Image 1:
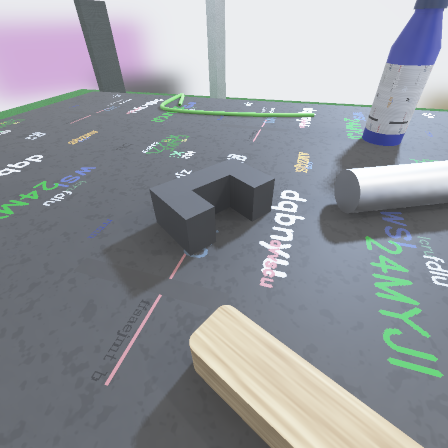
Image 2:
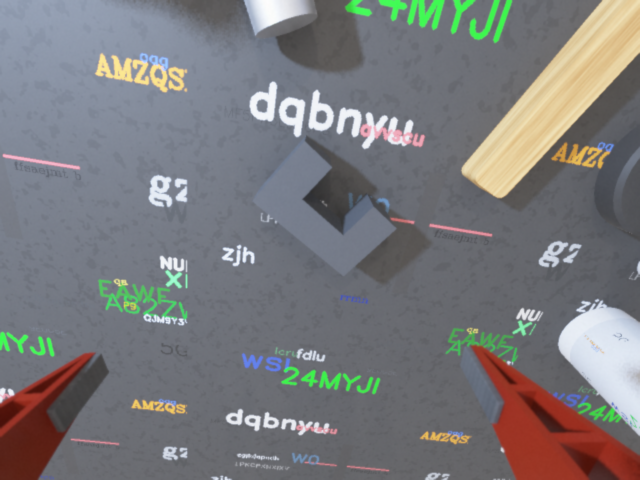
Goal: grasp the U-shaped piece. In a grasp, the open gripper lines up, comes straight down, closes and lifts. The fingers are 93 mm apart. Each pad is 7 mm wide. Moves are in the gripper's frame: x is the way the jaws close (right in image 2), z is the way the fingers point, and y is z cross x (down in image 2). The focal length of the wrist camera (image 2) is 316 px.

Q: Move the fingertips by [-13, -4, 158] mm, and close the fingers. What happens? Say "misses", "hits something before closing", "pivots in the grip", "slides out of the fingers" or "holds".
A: holds

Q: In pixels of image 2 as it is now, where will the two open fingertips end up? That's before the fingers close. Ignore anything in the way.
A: [221, 187] and [351, 184]

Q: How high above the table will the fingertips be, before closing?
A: 11 mm
